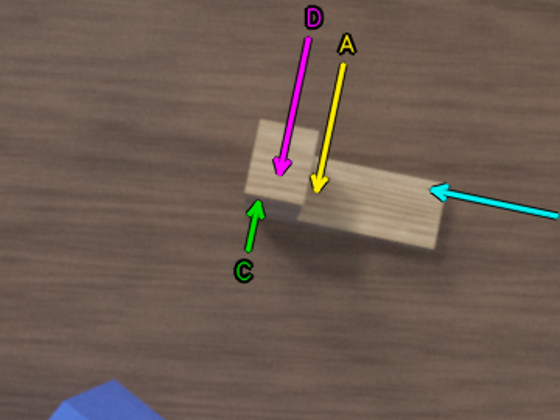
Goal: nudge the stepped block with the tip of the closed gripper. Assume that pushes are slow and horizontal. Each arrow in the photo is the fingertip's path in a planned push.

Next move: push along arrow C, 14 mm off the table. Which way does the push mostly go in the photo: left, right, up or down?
up

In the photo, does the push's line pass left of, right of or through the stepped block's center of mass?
Left of it

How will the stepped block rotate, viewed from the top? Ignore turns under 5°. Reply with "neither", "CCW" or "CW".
CW
